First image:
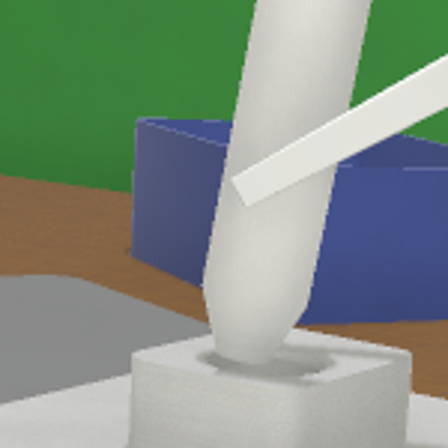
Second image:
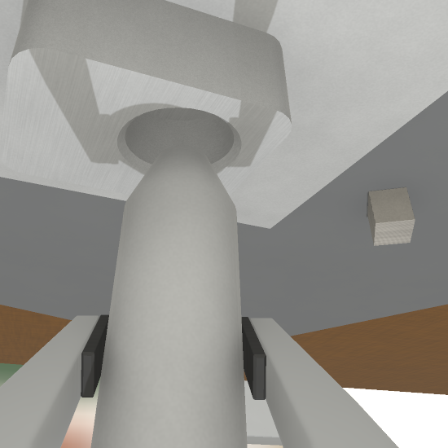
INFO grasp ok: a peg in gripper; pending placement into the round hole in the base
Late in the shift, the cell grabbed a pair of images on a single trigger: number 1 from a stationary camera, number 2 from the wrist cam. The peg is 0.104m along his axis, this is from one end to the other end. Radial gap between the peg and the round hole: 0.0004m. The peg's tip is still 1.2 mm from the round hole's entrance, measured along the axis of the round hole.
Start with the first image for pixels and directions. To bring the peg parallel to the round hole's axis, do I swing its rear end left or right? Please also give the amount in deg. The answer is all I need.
Left, 8°
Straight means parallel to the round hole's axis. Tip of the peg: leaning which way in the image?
Left
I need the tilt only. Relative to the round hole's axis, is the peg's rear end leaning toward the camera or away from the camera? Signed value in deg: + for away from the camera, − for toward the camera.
-1
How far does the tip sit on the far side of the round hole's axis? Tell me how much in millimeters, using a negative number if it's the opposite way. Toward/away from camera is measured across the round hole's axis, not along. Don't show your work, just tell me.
0.6
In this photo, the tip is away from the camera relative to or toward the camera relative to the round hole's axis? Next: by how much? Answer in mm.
Away, 0.6 mm
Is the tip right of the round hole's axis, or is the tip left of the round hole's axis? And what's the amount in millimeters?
Left, 6.8 mm
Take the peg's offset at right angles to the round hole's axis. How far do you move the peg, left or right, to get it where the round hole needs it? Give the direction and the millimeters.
6.8 mm right
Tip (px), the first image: [242, 356]
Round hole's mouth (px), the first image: [266, 362]
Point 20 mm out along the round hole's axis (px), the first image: [270, 292]
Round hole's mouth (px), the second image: [179, 146]
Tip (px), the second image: [182, 163]
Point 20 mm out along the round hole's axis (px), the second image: [177, 210]
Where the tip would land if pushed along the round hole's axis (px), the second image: [182, 159]
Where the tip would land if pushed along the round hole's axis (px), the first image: [242, 360]
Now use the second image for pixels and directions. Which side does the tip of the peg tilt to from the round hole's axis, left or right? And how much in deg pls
Right, 1°
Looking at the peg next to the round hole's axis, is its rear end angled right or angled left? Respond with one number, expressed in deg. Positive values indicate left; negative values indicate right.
1
